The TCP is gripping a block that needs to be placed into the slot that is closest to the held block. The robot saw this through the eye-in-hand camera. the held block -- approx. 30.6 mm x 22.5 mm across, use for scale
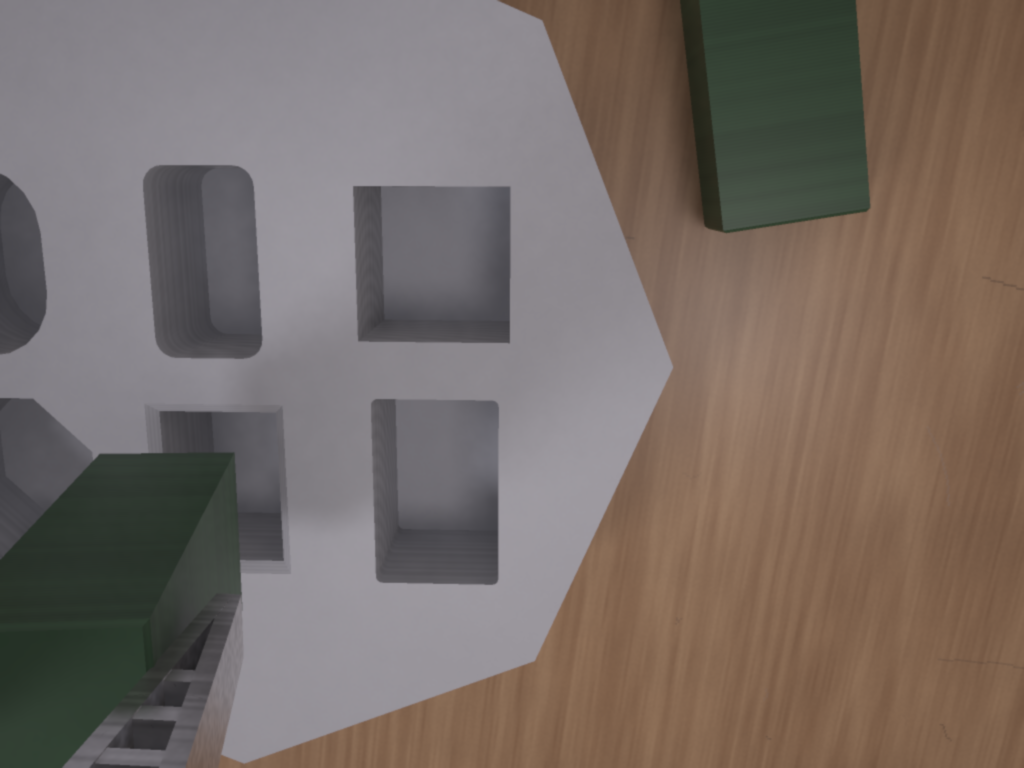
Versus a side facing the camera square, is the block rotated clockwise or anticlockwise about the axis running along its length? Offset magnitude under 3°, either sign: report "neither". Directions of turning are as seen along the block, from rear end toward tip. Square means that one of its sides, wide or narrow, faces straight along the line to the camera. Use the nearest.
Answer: anticlockwise
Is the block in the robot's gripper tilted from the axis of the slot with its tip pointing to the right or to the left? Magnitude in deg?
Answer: left, 9.2°
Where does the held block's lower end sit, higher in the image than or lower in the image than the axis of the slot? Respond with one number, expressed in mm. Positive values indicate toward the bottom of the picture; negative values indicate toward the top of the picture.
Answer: 0.2
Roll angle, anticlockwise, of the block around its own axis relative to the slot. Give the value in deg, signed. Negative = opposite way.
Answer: -1.5
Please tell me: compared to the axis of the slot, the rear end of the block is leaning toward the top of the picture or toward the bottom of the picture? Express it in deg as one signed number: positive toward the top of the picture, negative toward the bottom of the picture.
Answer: -2.9
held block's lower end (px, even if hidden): (174, 532)
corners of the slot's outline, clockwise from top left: (155, 413), (273, 414), (281, 564), (167, 562)
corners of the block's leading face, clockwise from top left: (105, 456), (231, 454), (239, 604), (119, 608)
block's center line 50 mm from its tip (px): (80, 701)
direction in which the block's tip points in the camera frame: [-0.13, -0.26, 0.96]
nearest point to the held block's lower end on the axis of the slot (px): (174, 531)
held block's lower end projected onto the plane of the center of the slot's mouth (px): (218, 491)
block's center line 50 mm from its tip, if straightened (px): (11, 685)
